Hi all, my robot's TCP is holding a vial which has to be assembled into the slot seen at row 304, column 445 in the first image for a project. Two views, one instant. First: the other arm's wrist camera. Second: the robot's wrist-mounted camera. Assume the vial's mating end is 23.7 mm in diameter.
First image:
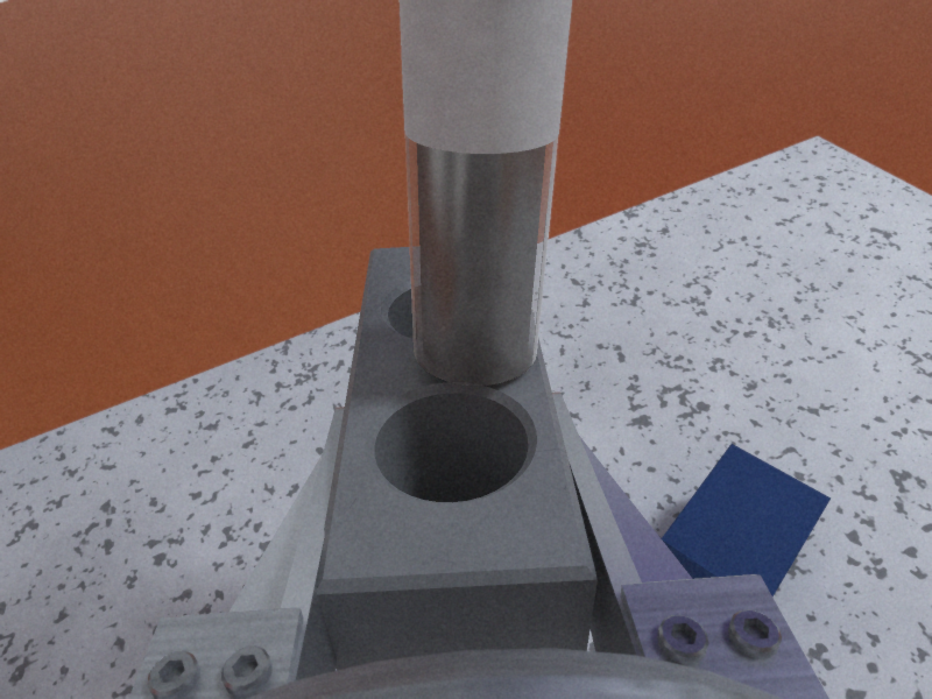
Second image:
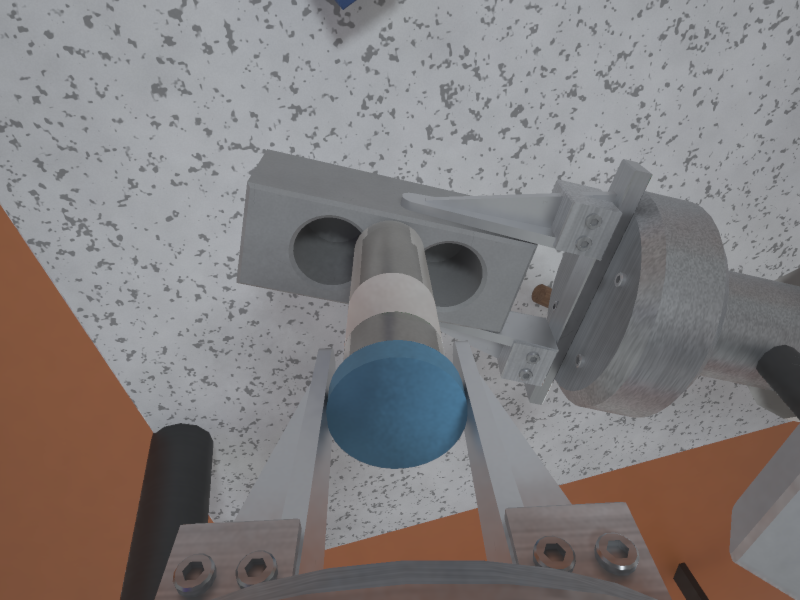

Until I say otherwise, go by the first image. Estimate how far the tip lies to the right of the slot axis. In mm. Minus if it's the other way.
5.5

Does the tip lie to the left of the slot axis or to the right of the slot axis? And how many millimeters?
5.5 mm right

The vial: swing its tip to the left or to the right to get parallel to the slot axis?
Right

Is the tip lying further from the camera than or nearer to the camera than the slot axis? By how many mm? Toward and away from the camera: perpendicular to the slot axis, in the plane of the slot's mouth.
19.2 mm nearer

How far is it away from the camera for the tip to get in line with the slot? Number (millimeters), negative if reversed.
19.2

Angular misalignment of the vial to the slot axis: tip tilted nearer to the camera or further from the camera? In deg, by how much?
1° nearer

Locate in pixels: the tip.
[474, 352]

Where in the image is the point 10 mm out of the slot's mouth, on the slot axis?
[443, 263]

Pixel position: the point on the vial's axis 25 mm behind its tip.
[478, 232]

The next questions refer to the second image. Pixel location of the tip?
[389, 252]

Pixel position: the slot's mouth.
[330, 254]

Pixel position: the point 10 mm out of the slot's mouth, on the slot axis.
[328, 267]

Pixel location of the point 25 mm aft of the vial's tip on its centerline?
[390, 285]

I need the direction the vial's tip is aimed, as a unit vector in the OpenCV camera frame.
[-0.01, -0.47, 0.88]

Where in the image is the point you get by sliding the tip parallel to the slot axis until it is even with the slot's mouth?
[389, 251]

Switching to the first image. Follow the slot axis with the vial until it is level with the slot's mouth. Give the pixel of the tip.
[475, 355]

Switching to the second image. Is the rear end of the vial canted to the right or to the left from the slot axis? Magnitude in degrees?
1° left
